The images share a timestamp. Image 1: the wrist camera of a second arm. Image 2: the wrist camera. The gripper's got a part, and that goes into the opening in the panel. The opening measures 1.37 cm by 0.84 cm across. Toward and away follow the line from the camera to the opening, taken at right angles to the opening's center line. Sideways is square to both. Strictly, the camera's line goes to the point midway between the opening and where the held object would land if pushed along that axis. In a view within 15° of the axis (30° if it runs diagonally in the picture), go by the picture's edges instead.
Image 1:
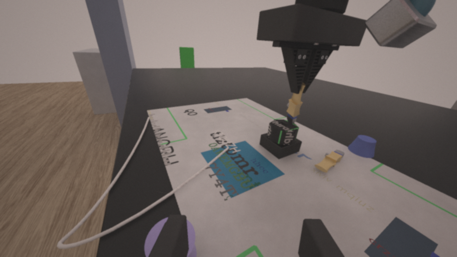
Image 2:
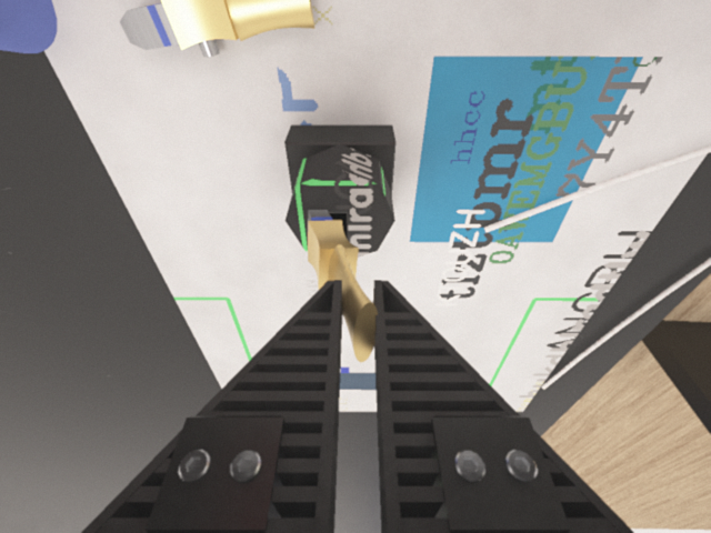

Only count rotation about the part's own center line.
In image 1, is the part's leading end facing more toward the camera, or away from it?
away

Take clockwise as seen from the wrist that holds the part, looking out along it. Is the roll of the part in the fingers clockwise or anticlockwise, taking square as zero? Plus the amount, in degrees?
clockwise, 5°
